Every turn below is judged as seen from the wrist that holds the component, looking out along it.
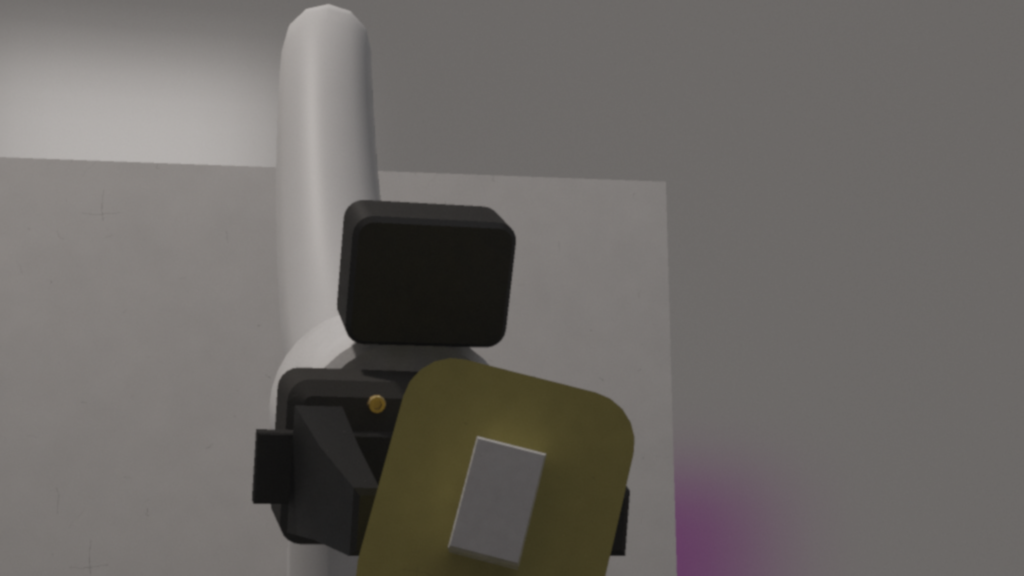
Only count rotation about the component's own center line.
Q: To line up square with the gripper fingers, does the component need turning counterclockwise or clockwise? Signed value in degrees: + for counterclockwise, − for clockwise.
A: -15

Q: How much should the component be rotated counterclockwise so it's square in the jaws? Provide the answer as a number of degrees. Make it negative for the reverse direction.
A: -15
